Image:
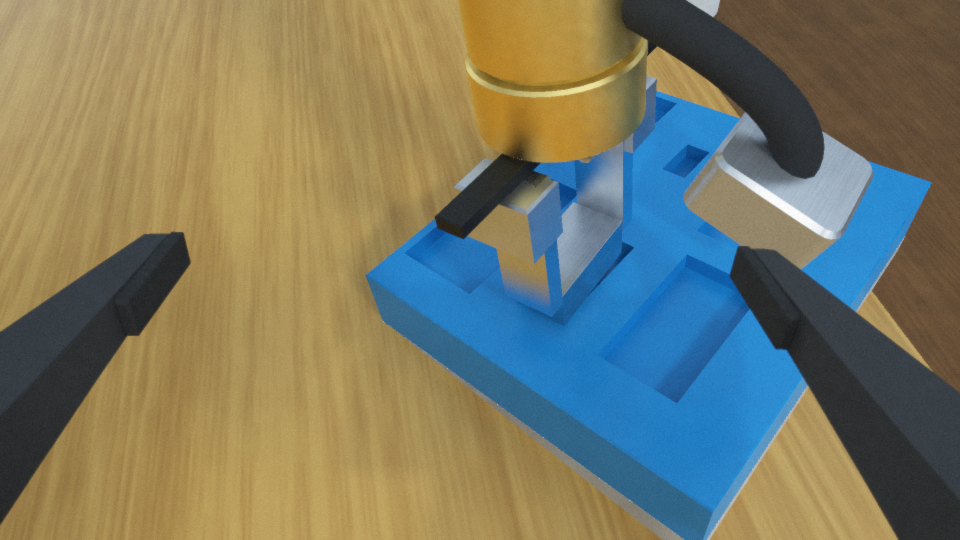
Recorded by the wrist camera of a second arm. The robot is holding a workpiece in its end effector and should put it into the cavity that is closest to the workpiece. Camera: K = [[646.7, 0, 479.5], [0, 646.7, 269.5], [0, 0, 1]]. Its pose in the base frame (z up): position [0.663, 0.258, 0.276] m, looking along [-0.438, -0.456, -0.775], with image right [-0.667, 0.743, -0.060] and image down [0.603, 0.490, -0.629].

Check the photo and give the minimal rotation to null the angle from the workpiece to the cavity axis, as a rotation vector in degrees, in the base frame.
[0, -2, 0]
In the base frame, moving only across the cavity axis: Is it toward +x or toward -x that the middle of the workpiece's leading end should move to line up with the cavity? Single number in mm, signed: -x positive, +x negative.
9.2
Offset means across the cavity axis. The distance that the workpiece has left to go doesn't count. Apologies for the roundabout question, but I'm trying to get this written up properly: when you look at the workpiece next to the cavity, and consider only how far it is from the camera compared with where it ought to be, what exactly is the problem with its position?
It's too close to the camera
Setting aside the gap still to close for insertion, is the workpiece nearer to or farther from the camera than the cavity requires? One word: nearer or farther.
nearer
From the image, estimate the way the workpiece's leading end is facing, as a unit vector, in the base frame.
[-0.03, 0.08, -1.00]
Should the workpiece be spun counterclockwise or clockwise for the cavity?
Clockwise
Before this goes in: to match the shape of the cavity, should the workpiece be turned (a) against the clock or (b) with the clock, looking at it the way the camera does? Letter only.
b
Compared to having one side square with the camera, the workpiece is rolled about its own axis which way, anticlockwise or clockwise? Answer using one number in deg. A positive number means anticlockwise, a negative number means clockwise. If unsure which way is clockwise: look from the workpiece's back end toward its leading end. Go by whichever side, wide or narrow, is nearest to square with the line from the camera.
-35
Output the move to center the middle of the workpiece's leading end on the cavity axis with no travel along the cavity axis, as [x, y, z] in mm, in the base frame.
[-9.2, -1.4, -0.1]
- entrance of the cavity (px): (579, 267)
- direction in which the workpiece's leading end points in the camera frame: [0.14, 0.65, 0.75]
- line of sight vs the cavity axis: 42°
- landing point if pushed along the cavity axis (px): (570, 280)
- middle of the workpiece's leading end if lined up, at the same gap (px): (579, 263)
